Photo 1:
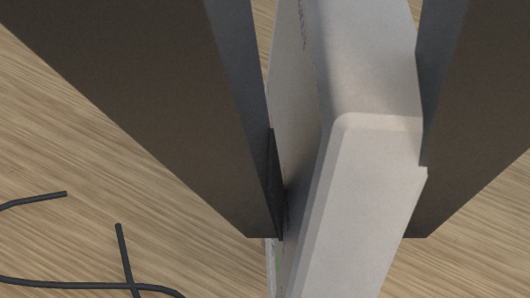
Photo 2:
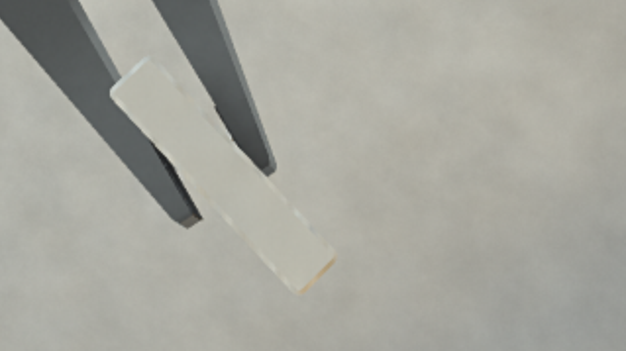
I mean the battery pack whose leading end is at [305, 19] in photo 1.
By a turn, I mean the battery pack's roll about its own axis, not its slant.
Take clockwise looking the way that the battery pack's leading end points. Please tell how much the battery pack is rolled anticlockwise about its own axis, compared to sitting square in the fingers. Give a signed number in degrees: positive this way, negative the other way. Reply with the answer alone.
-11
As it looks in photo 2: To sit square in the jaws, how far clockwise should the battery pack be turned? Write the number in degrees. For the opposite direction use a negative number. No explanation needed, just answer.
+11
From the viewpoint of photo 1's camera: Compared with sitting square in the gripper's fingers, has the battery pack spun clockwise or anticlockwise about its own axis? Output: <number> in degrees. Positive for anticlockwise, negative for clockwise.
-11
